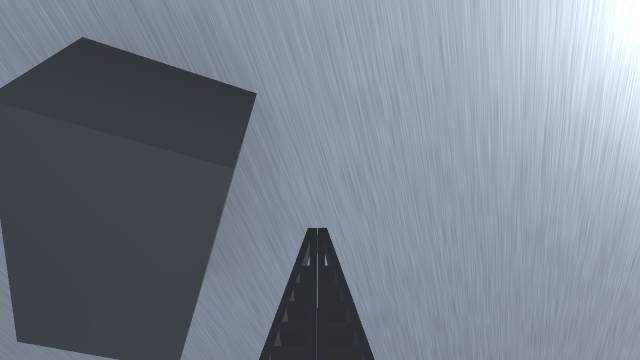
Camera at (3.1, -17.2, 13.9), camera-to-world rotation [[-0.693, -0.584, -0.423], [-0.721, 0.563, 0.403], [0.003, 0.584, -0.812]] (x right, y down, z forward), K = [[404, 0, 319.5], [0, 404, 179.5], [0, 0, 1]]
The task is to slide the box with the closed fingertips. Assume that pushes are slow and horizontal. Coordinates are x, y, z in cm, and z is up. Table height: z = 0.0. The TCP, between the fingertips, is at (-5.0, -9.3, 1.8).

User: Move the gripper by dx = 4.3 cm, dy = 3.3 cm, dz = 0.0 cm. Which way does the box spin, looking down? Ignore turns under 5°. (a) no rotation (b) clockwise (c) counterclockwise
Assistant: a

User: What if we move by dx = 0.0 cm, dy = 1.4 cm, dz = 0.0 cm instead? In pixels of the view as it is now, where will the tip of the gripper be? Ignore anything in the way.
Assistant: (293, 249)
